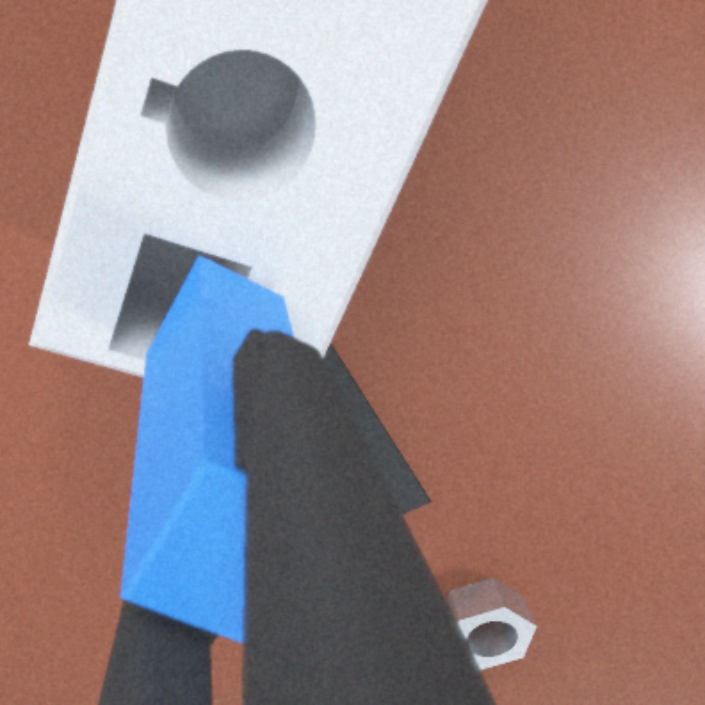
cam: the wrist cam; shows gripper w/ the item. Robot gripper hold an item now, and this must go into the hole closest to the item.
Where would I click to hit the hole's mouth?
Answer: (178, 309)
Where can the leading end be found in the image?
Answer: (213, 324)
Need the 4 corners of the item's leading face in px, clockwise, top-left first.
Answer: (200, 258), (278, 296), (226, 384), (151, 350)
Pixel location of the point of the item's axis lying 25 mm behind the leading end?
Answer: (217, 381)
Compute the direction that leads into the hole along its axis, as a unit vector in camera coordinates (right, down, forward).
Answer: [0.00, -0.51, 0.86]
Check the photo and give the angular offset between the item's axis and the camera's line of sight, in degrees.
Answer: 24
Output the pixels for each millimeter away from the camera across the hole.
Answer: 4.4
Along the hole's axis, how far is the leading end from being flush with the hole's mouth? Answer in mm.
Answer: 2 mm
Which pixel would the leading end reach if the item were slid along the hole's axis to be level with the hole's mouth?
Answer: (213, 320)
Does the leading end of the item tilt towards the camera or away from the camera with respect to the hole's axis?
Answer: away
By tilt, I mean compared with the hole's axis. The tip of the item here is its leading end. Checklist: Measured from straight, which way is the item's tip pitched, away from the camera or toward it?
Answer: The tip is pitched 3° away from the camera.
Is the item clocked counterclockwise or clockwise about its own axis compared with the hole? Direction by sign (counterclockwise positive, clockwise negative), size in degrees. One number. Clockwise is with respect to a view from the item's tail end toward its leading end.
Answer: -9
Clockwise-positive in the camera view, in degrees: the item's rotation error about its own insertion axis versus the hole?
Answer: 9°
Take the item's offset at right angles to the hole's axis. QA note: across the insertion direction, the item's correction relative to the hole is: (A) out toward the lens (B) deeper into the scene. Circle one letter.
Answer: A
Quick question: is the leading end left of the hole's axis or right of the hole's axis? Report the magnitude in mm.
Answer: 7 mm right
